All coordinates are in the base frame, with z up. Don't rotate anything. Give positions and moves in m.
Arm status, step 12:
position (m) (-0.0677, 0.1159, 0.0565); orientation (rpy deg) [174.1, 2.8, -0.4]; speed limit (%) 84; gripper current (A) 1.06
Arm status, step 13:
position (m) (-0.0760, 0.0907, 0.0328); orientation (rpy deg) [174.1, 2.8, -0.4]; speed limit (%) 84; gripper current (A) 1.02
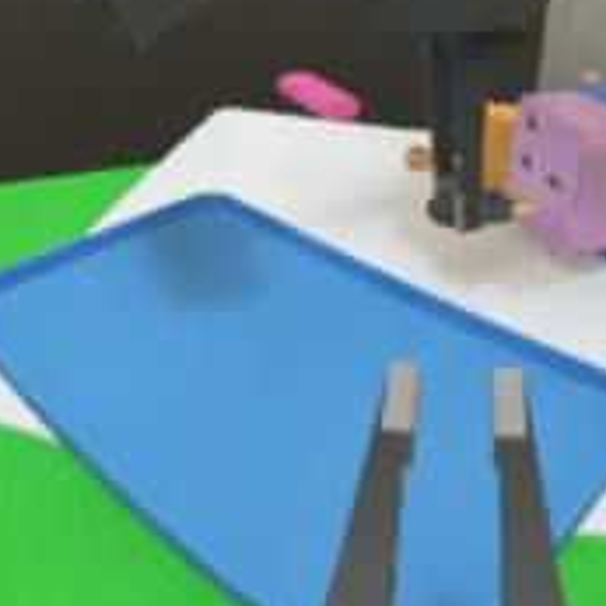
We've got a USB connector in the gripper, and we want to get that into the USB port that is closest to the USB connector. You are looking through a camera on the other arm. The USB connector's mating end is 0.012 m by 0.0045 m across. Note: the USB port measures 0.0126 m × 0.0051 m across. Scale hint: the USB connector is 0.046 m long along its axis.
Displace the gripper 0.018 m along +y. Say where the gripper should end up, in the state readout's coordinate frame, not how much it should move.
(-0.0760, 0.1087, 0.0328)
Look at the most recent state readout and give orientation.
[174.1, 2.8, -0.4]
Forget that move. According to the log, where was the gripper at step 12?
(-0.0677, 0.1159, 0.0565)
